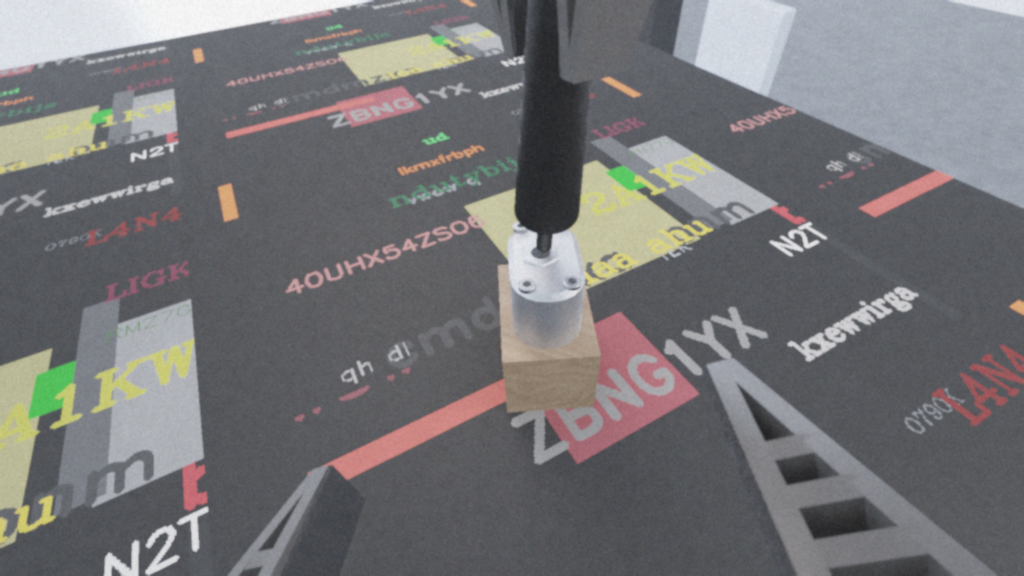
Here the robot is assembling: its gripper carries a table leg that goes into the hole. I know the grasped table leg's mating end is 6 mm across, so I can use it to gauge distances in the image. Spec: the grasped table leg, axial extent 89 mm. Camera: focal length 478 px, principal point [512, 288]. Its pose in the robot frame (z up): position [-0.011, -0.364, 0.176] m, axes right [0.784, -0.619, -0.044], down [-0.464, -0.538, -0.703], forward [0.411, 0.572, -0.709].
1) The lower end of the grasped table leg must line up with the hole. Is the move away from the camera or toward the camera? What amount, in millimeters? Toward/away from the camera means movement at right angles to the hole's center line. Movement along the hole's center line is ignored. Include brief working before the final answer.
Bottom at [543, 246], hole at [540, 252]
Gap along the axis ≈ 0.7 mm
Pushed straight in, it lands at [543, 247]
Its miss has a component of 4.4 px away from the camera
Scale that way ≈ 1.81 px/mm
Offset = 4.4 / 1.81 = 2.4 mm
Final answer: 2.4 mm toward
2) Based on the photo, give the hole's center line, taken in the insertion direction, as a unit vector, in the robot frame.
[0.00, 0.00, -1.00]
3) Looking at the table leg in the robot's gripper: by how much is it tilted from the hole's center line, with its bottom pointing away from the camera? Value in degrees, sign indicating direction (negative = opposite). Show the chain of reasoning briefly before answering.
Bottom at [543, 246]
50 mm back along its center line: [552, 134]
If it were straight, that would be at [544, 113]
The difference has a component of 17.4 px toward the camera
At about 1.67 px/mm, that's 17.4 / 1.67 = 10.4 mm
Its back end leans asin(10.4 / 50) = 12° that way, so its bottom points away from the camera
Final answer: +12
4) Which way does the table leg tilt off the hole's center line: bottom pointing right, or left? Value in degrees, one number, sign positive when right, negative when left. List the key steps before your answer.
Bottom at [543, 246]
50 mm back along its center line: [552, 134]
If it were straight, that would be at [544, 113]
The difference has a component of 7.9 px right
At about 3.58 px/mm, that's 7.9 / 3.58 = 2.2 mm
Its back end leans asin(2.2 / 50) = 3° that way, so its bottom points left
Final answer: -3
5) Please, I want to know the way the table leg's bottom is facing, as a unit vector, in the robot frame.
[0.10, 0.19, -0.98]
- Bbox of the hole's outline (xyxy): [530, 245, 550, 259]
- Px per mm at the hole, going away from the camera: 1.8
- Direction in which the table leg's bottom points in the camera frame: [0.01, 0.54, 0.84]
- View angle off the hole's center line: 49°
